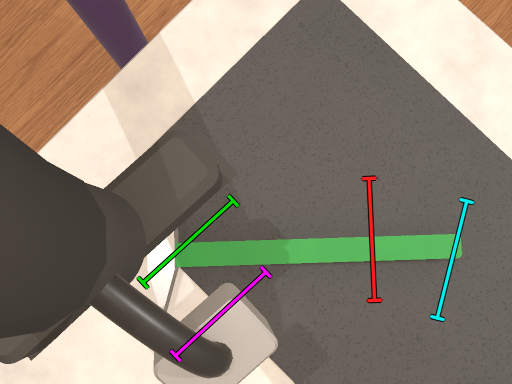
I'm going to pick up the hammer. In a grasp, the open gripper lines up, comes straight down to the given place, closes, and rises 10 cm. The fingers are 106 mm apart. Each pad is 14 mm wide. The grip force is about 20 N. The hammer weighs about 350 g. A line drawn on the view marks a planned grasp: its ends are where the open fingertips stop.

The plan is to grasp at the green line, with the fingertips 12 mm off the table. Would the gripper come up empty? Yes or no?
No
